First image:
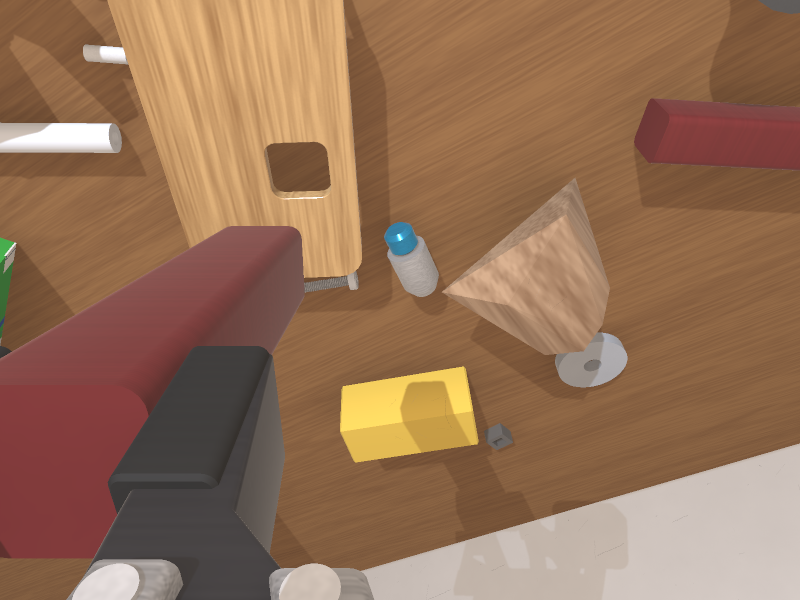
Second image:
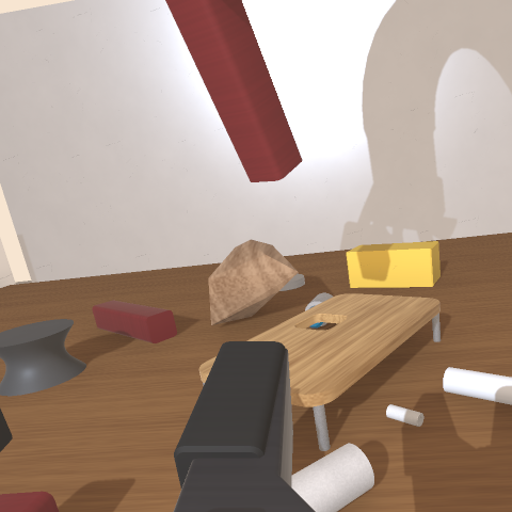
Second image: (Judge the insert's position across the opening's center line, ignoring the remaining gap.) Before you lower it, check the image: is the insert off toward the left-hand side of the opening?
Yes
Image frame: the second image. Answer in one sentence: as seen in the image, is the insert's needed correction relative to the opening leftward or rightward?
Its needed correction is rightward.
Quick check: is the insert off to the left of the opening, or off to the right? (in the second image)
It's off to the left.
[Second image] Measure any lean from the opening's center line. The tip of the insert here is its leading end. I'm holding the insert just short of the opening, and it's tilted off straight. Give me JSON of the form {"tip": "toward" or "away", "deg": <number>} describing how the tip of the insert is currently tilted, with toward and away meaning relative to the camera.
{"tip": "away", "deg": 20}
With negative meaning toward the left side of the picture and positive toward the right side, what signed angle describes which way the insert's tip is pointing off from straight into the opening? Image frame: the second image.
+14°
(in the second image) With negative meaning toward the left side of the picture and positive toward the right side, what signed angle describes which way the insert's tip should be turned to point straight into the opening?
-14°
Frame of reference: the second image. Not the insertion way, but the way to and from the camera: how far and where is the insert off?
15.0 mm too close to the camera
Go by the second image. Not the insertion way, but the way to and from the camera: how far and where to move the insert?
15.0 mm farther from the camera
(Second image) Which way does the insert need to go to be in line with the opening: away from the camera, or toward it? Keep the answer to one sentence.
It needs to go away from the camera.
